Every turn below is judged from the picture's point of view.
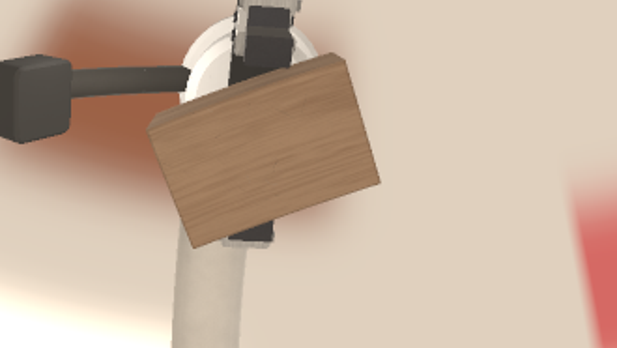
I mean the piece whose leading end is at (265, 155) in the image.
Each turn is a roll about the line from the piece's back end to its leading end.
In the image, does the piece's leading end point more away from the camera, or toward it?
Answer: Toward
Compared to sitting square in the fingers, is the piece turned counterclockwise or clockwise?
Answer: Counterclockwise
